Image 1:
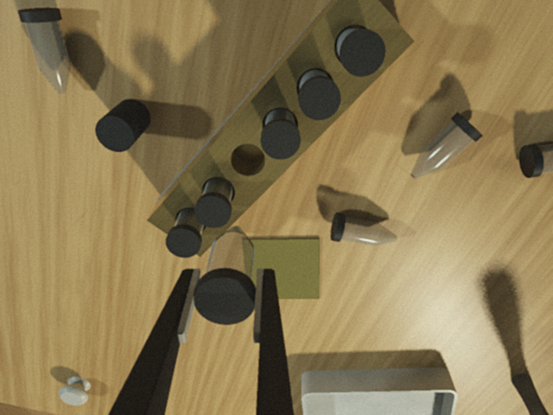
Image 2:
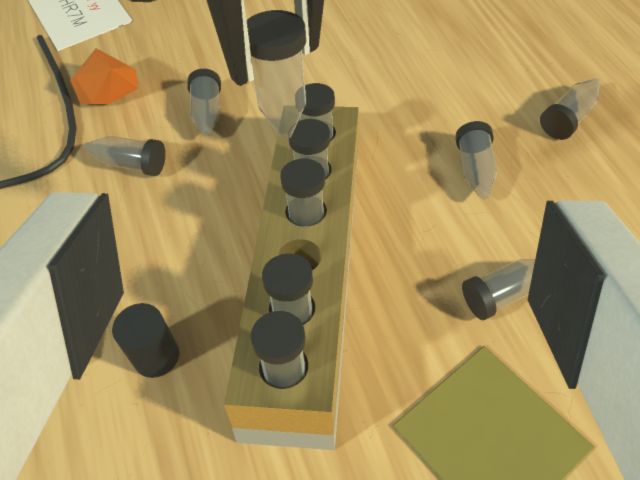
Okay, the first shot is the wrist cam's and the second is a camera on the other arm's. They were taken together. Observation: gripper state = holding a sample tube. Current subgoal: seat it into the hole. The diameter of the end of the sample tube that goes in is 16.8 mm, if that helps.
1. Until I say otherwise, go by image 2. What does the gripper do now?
It's lined up and straight, so push it straight in.

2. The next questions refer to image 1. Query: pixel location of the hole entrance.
(247, 160)

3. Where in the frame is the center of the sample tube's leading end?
(236, 229)

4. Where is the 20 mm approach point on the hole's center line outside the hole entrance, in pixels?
(245, 174)

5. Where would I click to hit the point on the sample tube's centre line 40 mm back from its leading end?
(226, 293)

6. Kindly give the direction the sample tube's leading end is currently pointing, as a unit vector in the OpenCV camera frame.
[0.00, -0.48, 0.88]

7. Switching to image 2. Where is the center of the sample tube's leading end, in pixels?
(285, 135)

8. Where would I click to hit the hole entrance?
(299, 256)

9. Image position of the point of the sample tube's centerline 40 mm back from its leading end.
(274, 40)

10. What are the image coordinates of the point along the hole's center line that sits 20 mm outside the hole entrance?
(296, 228)

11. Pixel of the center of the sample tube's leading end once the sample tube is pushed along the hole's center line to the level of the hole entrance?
(300, 258)

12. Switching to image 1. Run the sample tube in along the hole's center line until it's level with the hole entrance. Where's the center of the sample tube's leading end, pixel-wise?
(247, 161)

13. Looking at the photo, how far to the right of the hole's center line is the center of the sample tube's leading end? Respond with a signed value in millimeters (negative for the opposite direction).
-0.2

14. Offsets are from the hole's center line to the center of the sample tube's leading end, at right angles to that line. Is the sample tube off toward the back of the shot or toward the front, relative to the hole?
Toward the back

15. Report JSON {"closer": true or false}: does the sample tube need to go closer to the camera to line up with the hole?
{"closer": true}
